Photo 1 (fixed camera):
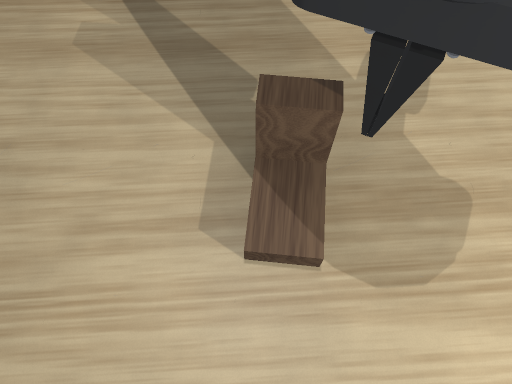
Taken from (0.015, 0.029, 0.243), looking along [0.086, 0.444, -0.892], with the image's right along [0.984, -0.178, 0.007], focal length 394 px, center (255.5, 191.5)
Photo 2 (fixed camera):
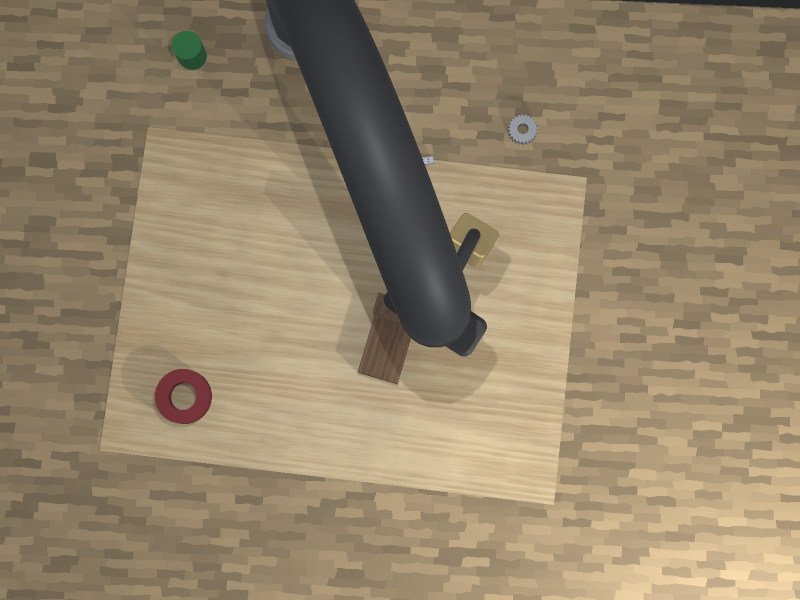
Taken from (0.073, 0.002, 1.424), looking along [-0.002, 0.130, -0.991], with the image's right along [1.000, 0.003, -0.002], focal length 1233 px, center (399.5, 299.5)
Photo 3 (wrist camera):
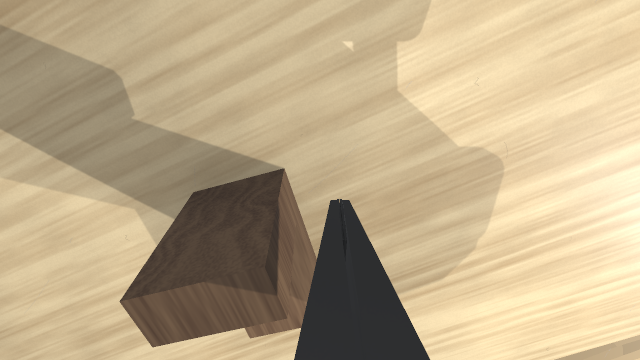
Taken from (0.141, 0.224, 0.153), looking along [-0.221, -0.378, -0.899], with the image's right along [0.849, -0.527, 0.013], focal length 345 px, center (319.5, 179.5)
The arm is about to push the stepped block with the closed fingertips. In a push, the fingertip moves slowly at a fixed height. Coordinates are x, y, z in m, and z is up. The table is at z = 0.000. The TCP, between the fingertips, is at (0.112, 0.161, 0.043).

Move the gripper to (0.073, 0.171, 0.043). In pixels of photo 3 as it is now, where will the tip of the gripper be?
(240, 245)

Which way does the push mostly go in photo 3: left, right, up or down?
left

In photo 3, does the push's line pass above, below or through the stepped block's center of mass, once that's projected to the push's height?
Above it

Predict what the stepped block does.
It slides, and turns counterclockwise by about 20° (seen from above).
